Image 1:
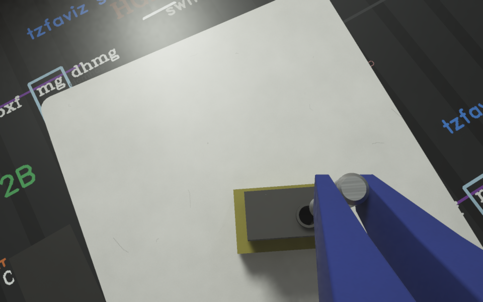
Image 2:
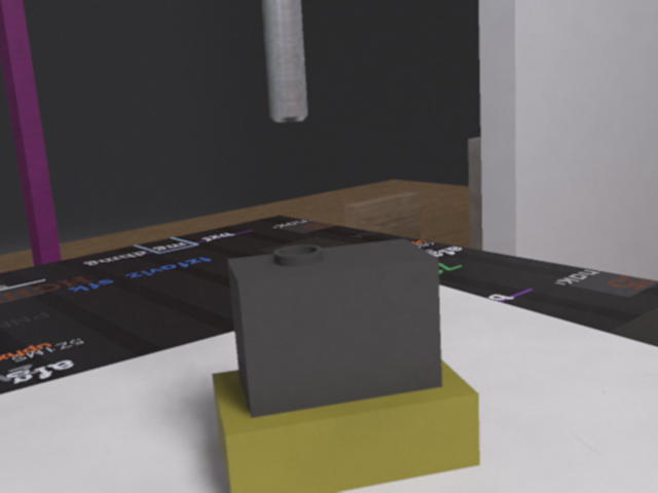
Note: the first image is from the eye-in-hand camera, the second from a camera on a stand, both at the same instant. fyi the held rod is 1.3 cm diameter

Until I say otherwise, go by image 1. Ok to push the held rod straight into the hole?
Yes. It's lined up and straight, so push it straight in.
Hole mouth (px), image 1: [308, 215]
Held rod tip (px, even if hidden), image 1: [319, 207]
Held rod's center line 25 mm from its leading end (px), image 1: [327, 203]
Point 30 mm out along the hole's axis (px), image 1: [315, 211]
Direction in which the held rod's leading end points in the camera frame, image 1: [0.05, 0.25, 0.97]
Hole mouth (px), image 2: [298, 250]
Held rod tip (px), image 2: [289, 121]
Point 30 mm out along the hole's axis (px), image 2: [291, 167]
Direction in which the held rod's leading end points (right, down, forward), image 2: [0.05, 0.97, 0.22]
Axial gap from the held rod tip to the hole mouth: 46.2 mm
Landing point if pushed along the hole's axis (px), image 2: [298, 250]
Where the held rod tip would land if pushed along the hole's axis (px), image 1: [308, 214]
